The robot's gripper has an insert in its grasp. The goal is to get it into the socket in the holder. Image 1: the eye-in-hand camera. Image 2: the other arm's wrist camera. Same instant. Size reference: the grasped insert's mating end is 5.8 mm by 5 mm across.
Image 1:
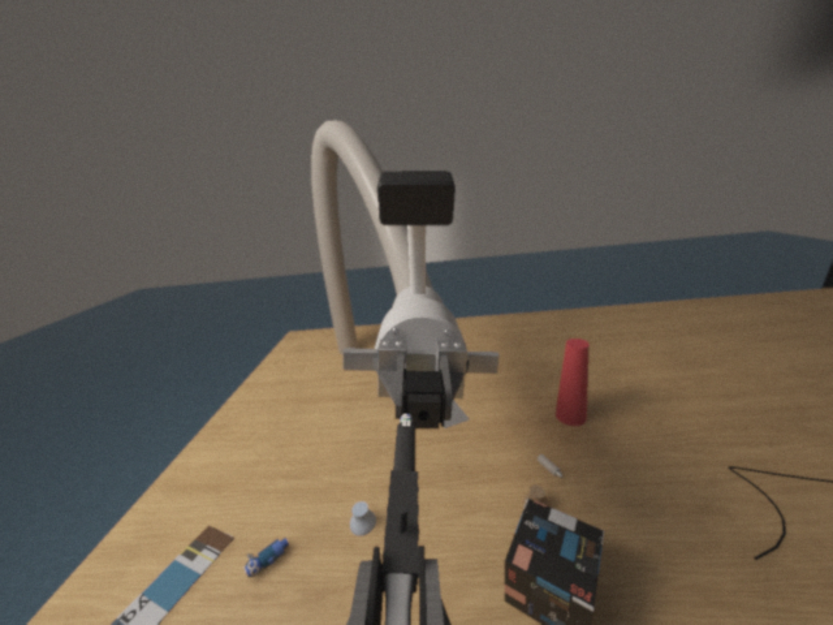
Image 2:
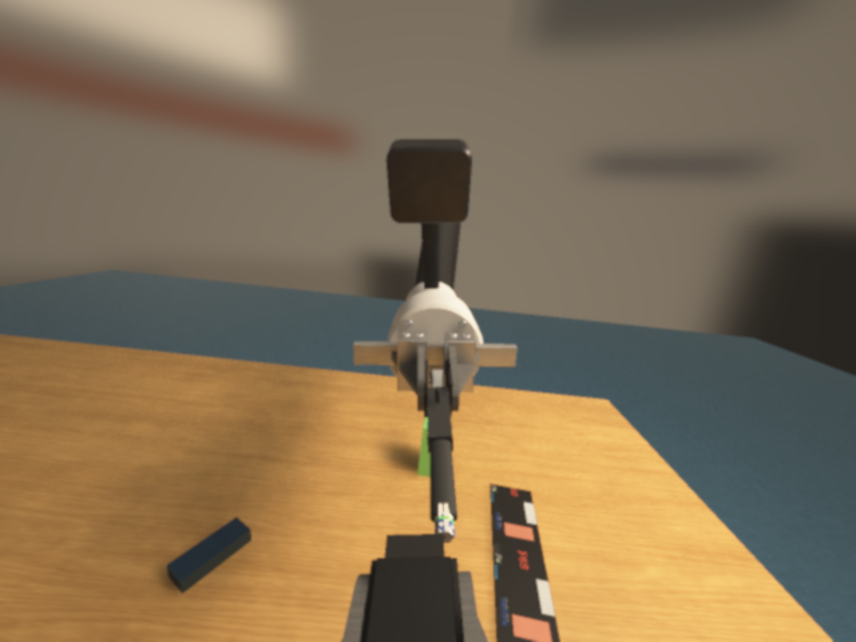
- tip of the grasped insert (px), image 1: [406, 418]
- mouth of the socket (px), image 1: [423, 415]
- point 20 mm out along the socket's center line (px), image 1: [425, 443]
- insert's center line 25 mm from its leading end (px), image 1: [405, 456]
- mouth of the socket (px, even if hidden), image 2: [416, 551]
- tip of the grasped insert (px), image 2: [444, 537]
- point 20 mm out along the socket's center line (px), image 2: [418, 490]
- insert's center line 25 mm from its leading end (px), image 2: [441, 468]
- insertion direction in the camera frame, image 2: [0.00, 0.39, -0.92]
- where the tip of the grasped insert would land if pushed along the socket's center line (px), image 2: [445, 549]
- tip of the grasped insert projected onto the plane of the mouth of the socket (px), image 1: [406, 414]
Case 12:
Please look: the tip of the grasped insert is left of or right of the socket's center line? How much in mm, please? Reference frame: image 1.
8.1 mm left
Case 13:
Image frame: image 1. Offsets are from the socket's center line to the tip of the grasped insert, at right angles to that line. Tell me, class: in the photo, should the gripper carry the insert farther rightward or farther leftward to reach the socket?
It should carry it farther rightward.
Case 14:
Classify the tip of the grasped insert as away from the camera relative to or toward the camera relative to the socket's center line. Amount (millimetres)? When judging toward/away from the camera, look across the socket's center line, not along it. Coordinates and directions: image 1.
0.8 mm toward
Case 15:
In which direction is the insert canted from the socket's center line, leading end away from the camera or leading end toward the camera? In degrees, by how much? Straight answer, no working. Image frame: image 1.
0°
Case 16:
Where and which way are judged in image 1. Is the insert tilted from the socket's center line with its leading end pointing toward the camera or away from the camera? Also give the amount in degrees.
0°
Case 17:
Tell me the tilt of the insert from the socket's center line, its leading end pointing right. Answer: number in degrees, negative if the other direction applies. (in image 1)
0
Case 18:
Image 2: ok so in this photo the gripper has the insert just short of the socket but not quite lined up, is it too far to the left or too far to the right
too far to the right
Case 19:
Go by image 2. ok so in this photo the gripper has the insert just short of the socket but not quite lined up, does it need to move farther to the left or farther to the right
farther to the left
